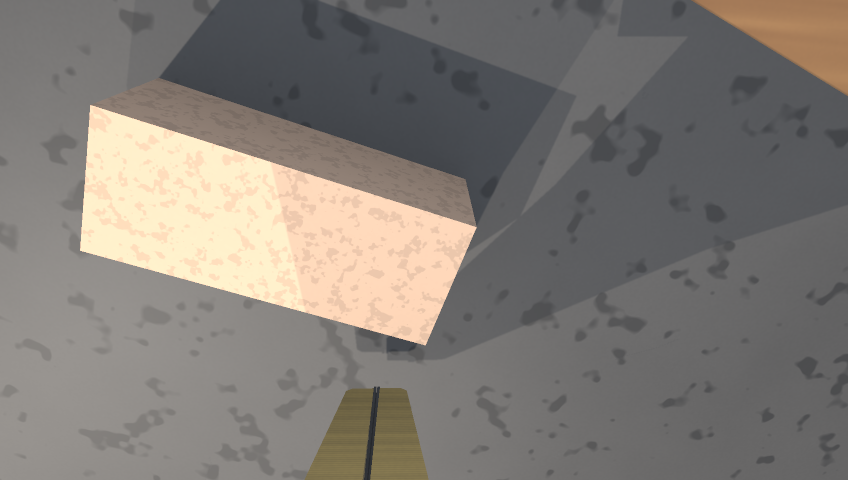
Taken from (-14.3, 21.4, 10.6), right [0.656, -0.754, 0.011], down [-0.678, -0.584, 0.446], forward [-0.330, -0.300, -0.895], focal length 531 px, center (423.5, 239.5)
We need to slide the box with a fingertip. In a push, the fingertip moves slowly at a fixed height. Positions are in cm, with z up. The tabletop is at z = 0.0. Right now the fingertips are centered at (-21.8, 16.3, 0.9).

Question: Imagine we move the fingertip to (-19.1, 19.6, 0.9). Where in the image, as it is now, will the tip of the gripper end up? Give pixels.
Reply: (335, 238)

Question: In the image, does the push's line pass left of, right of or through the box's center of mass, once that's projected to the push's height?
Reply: Right of it

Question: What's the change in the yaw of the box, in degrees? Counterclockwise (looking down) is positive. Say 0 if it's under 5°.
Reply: 20
